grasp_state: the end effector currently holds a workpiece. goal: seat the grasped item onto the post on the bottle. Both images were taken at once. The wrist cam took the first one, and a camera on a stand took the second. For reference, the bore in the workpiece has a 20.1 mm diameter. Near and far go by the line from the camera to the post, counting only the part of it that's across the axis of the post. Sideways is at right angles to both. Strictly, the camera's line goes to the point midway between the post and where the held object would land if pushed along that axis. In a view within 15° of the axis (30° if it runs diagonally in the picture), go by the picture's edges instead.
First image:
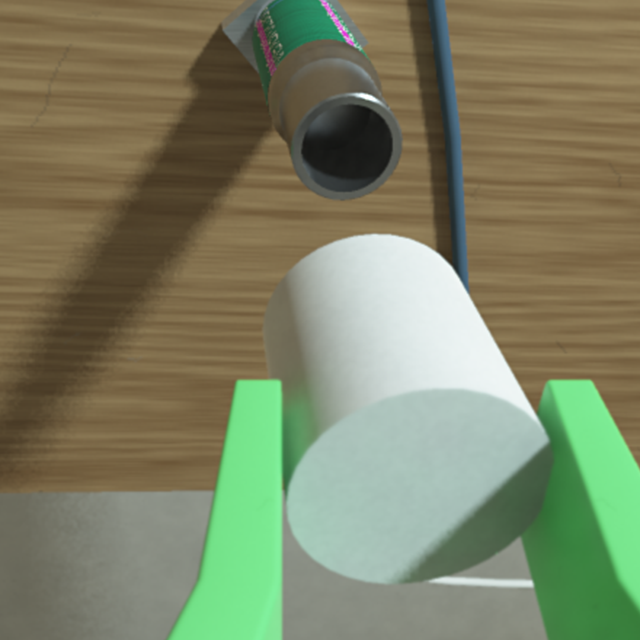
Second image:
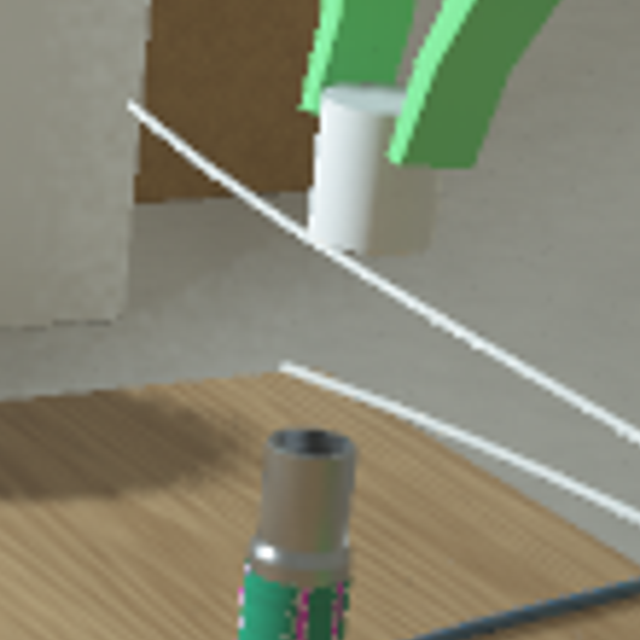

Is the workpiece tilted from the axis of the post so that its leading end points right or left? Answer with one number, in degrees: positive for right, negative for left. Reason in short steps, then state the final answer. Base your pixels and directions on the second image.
Leading end at [370, 237]
20 mm back along its center line: [382, 137]
If it were straight, that would be at [382, 137]
The difference has a component of 0.0 px right
At about 5.28 px/mm, that's 0.0 / 5.28 = 0.0 mm
Its back end leans asin(0.0 / 20) = 0° that way
Answer: 0
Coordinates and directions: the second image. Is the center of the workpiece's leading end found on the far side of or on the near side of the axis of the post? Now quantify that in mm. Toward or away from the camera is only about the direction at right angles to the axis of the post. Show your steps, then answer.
The second image: leading end at [370, 237], post at [312, 442]
The first image: leading end at [364, 324], post at [347, 149]
Let g be the gap along the axis, d the offset away from the second image's camera, and s the offset to the right in the second image
s ≈ 6.8 mm
In the second image it looks 40.7 mm out along the axis: 0.94 g + 0.34 d = 40.7
In the first image it looks 19.4 mm out along the axis: 0.4 g + 0.82 d + 0.41 s = 19.4
Solving: g = 43.7 mm, d = -1.0 mm
Answer: 1.0 mm to the near side
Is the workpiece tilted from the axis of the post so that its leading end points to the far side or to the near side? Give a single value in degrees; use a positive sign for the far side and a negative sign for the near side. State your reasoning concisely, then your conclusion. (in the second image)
If it were straight, the workpiece would be seen about 74° from end-on
It's seen about 74° from end-on
Its back end leans 74 - 74 = 0°
Answer: 0
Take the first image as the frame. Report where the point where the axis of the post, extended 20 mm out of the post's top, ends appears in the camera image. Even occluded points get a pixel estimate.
[371, 202]
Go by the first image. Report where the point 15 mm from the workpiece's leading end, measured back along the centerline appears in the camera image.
[391, 405]
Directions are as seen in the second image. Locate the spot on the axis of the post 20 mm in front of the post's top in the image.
[323, 347]
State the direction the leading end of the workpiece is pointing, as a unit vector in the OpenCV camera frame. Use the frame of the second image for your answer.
[-0.05, 0.92, 0.39]
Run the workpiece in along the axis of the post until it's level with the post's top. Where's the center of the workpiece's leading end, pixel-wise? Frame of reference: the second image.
[346, 447]
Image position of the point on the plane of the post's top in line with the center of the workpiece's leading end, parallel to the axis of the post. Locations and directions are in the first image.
[315, 177]
